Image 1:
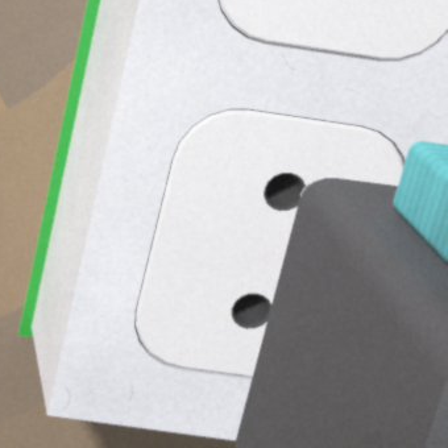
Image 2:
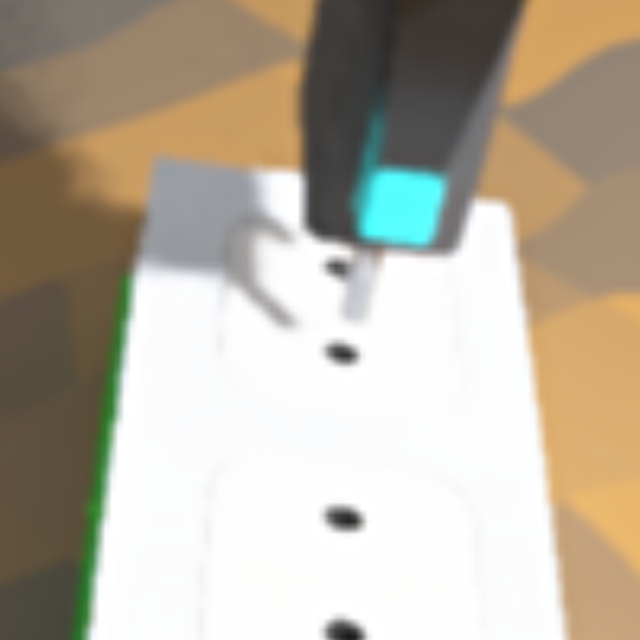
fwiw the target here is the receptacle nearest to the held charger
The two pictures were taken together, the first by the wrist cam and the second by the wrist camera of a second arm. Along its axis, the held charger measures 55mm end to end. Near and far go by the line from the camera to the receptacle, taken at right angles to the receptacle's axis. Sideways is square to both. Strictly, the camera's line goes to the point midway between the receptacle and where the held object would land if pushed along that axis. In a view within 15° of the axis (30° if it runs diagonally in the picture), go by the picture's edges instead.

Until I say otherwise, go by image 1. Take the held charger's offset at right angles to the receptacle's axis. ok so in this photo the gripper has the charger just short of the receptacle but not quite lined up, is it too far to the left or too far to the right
too far to the right
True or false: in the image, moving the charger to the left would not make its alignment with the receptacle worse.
True
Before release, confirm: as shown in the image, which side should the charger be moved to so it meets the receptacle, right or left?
Left
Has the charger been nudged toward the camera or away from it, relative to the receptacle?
Toward it
